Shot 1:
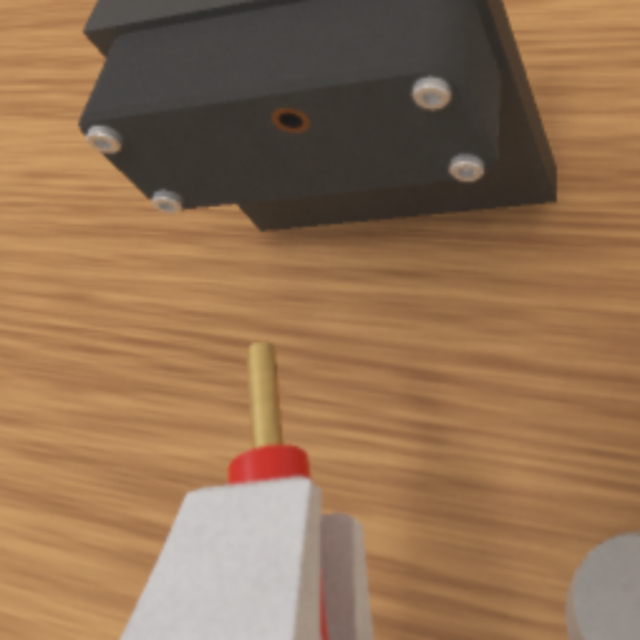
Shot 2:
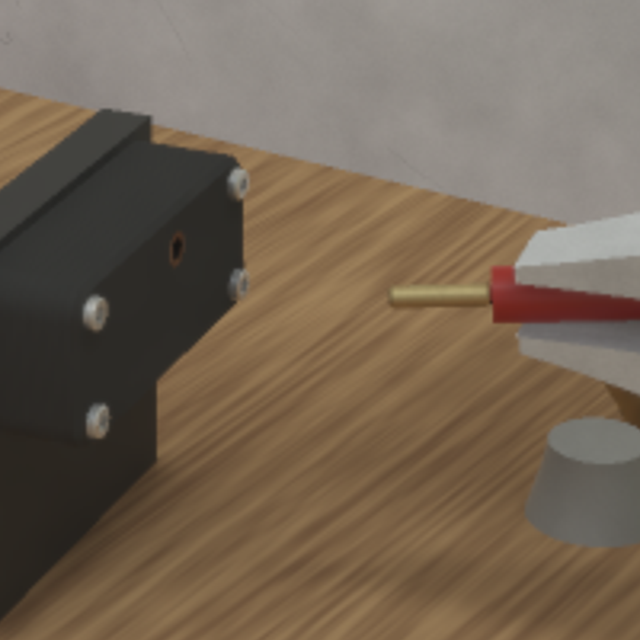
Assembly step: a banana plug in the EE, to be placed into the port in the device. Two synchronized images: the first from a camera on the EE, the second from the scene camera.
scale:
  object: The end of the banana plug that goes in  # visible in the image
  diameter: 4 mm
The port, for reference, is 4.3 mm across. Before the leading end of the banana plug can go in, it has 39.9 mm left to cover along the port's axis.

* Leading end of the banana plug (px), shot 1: (260, 346)
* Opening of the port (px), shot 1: (290, 120)
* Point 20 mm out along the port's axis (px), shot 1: (266, 219)
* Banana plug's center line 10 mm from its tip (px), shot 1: (265, 408)
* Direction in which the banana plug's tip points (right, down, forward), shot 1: [-0.22, -0.68, 0.70]
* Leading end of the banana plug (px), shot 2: (388, 297)
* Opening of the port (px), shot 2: (176, 248)
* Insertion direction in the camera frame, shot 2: [-0.87, -0.13, 0.47]
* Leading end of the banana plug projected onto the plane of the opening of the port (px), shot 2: (181, 260)
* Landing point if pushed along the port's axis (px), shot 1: (309, 130)

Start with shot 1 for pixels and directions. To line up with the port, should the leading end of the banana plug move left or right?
Left

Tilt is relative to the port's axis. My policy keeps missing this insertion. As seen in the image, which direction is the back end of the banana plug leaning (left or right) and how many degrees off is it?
Right, 14 degrees

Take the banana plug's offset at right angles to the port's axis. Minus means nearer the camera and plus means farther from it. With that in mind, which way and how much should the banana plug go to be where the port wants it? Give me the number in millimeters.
-1.5 mm

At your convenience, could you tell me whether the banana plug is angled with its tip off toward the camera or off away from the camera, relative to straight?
Away

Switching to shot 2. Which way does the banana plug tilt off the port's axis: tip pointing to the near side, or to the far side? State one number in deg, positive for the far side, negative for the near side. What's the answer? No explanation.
-15
